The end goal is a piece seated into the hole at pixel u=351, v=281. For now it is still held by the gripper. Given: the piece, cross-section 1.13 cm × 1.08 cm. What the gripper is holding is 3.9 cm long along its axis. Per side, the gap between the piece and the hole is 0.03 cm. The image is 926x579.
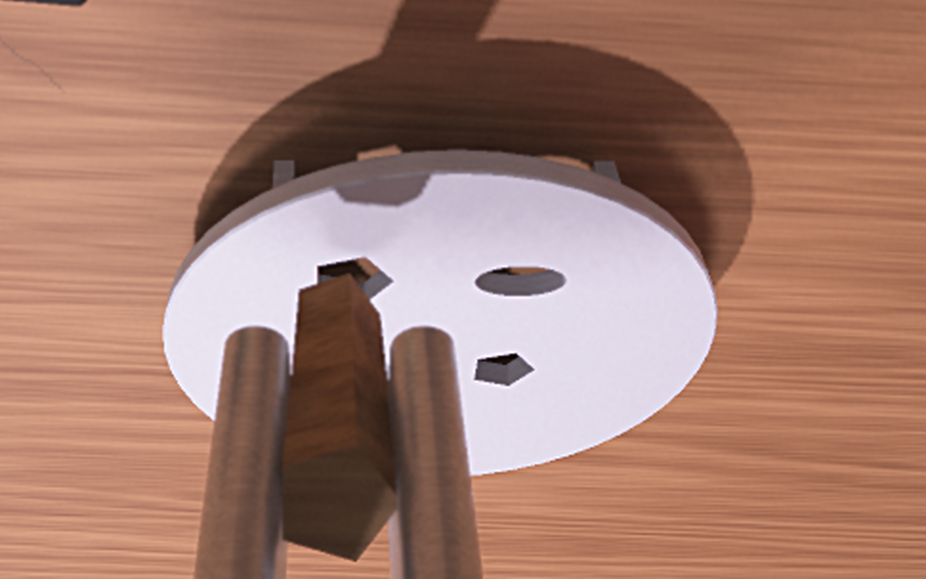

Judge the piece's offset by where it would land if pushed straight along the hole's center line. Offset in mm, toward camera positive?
9.6 mm

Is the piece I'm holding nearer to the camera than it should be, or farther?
It's nearer than it should be.

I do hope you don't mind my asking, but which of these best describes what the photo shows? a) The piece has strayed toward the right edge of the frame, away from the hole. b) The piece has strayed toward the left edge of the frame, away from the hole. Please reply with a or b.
b

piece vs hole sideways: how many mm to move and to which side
2.2 mm, right

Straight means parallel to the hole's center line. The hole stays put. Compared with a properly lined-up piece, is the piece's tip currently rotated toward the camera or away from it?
The tip is rotated 33° away from the camera.

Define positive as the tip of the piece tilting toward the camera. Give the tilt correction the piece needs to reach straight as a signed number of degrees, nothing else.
33
